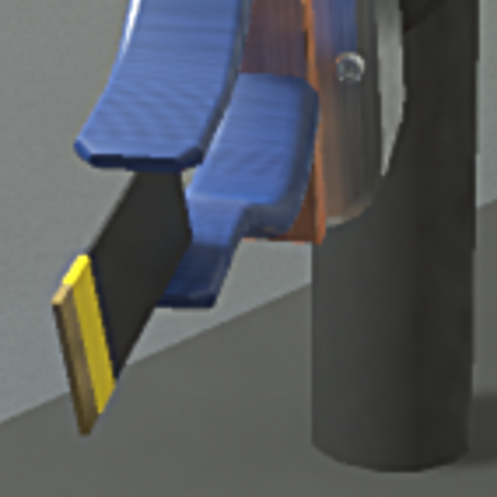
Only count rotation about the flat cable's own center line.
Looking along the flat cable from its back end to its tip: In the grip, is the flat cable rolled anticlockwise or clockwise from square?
clockwise
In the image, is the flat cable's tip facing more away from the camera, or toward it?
toward
